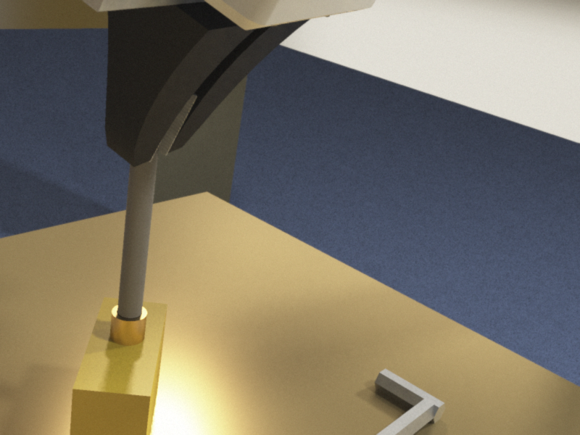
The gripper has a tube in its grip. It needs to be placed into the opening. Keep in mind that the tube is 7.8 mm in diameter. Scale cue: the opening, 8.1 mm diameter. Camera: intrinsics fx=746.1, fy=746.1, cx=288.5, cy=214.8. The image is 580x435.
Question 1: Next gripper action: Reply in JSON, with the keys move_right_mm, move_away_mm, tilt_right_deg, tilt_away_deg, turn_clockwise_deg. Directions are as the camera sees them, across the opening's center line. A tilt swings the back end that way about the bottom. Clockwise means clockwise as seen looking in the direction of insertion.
{"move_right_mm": 0.0, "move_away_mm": 0.1, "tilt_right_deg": 0, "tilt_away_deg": 0, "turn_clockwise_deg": 0}
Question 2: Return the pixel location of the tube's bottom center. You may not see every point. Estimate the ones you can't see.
(129, 311)
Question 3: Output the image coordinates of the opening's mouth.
(129, 312)
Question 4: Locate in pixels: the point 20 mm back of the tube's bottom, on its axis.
(134, 256)
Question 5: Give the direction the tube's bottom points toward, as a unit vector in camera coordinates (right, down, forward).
[-0.16, 0.91, 0.39]
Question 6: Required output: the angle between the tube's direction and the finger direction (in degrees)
21°
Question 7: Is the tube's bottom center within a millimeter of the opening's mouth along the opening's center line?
yes
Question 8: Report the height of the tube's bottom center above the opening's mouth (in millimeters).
0.2 mm
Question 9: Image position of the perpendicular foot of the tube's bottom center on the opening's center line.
(129, 311)
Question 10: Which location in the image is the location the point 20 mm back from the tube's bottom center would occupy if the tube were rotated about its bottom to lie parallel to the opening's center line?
(134, 256)
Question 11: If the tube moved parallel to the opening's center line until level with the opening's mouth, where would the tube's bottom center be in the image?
(129, 312)
